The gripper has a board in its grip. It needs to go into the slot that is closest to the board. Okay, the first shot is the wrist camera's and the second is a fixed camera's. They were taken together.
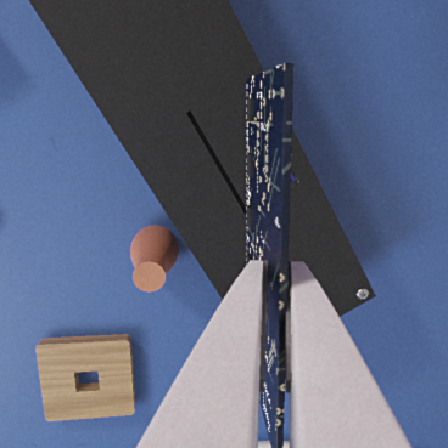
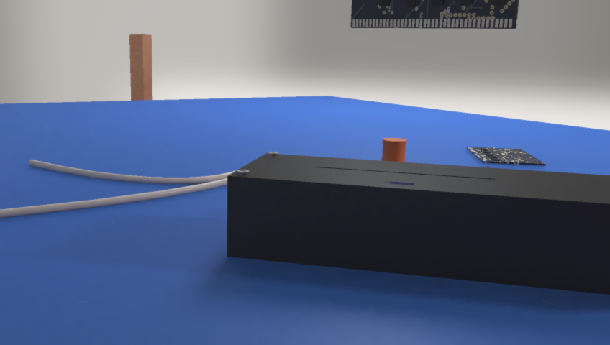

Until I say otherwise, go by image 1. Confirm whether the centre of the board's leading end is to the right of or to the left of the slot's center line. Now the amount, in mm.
Left, 3.7 mm
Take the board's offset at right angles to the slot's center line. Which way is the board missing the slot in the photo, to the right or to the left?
It's missing it to the left.
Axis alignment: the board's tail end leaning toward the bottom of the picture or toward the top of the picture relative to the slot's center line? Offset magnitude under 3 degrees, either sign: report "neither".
neither
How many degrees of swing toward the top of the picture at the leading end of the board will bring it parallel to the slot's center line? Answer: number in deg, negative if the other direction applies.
0.2
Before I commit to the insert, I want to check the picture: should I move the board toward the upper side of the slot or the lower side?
Move it toward the lower side in the picture.
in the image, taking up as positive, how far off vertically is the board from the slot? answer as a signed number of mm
+5.0 mm
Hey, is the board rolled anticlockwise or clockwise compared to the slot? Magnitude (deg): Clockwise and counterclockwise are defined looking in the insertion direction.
Clockwise, 29.3 degrees
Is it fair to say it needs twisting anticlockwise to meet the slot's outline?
Yes
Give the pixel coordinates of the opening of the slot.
[239, 200]
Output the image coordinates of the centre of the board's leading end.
[249, 226]
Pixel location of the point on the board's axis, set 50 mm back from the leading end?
[279, 284]
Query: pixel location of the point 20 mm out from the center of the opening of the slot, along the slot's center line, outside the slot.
[244, 209]
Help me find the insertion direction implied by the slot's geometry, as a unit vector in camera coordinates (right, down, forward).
[-0.18, -0.31, 0.93]
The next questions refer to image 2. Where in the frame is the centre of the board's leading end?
[425, 28]
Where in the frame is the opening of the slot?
[402, 172]
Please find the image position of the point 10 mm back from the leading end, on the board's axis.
[427, 5]
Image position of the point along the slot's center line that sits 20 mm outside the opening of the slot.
[405, 131]
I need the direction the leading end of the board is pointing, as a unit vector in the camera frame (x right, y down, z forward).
[-0.03, 0.98, 0.20]
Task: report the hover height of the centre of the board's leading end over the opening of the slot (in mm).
67.2 mm
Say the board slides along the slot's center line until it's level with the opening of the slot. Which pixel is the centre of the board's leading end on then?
[416, 173]
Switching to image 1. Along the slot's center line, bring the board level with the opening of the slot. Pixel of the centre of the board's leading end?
[230, 189]
